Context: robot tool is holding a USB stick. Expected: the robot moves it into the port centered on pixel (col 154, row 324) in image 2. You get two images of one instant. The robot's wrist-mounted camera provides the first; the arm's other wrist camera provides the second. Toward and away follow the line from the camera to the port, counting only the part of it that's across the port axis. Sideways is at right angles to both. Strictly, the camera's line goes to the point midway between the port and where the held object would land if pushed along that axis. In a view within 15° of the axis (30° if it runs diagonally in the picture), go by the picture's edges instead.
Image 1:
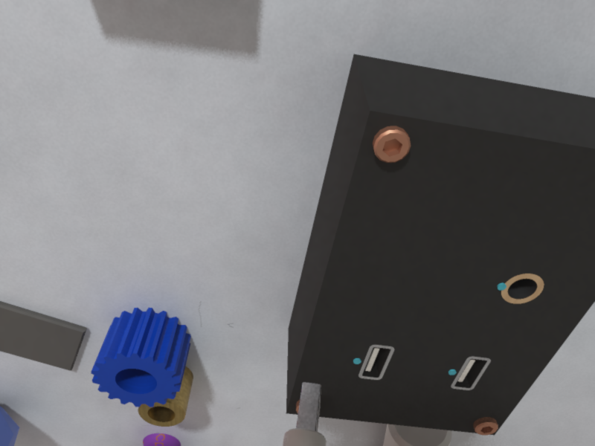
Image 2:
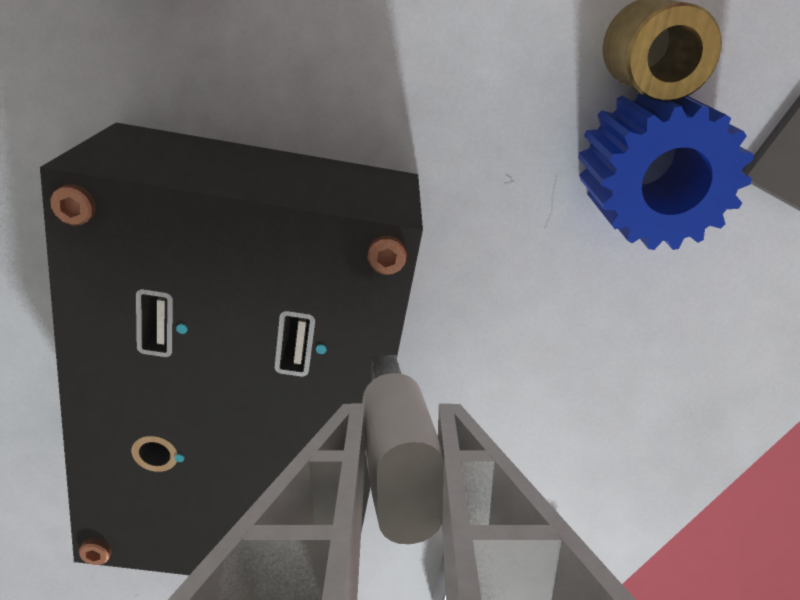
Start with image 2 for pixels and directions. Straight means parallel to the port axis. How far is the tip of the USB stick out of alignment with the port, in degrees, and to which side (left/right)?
4 degrees, left

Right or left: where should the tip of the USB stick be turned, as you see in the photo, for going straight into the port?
right

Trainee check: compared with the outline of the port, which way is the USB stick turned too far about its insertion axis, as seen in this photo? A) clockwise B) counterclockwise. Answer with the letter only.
B

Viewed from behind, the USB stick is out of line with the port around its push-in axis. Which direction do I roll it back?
Clockwise

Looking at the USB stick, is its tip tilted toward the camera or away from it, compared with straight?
away

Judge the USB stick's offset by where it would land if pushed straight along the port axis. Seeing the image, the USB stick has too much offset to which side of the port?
The right

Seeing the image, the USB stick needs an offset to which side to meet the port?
The left

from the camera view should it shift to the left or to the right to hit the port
to the left
